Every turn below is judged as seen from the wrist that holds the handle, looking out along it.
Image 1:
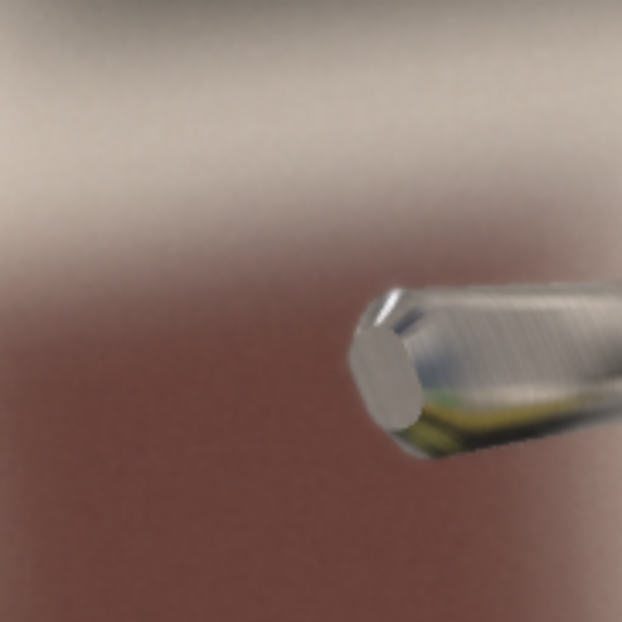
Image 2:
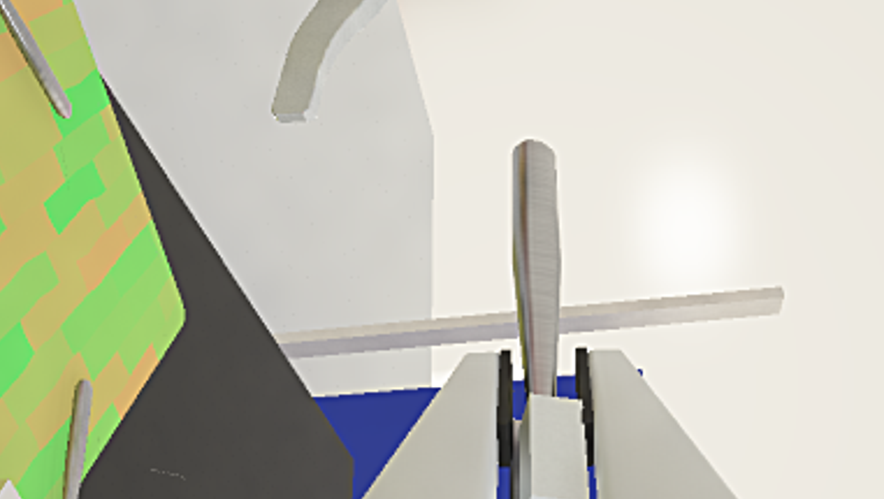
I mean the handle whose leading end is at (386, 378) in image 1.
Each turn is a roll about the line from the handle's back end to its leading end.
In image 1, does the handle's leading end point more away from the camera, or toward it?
Toward
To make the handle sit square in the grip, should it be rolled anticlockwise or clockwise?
Anticlockwise
